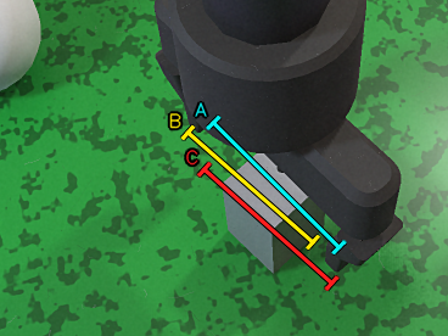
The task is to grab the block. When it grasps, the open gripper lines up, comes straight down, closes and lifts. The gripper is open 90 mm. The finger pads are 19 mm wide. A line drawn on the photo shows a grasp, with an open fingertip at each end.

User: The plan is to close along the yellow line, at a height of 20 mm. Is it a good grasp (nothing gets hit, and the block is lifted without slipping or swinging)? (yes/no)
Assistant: yes
